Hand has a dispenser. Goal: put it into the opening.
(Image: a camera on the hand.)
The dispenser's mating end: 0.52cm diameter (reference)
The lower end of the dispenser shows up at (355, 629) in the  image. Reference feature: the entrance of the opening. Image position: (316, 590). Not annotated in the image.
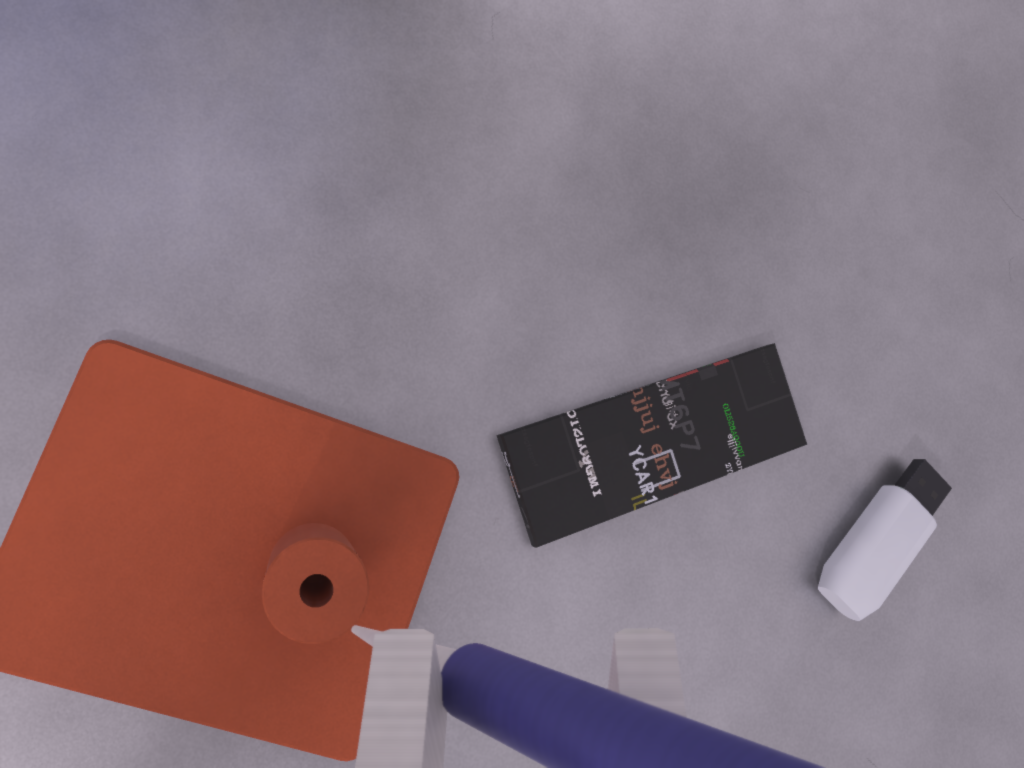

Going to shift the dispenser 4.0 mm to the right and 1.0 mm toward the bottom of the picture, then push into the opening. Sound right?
Not yet. That move goes the wrong way. Swing the dispenser's tail end 17.5° to the left, pivoting on its tip. Move the dispenser 4.0 mm to the left and 1.0 mm toward the bottom of the picture. Then slide it straight in.
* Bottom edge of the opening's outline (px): (316, 607)
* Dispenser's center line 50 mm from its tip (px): (579, 729)
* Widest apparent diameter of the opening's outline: 35 px
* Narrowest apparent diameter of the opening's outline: 33 px
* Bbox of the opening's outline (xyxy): [299, 573, 333, 607]
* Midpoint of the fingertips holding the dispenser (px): (525, 662)
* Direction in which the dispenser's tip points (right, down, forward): [-0.54, 0.09, 0.84]
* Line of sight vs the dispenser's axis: 24.2°
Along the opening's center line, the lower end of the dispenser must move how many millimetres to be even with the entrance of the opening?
Unclear when looking along the axis: probably 30 to 46 mm. A side view would help.
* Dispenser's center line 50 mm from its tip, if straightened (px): (402, 763)
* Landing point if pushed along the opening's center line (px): (339, 584)
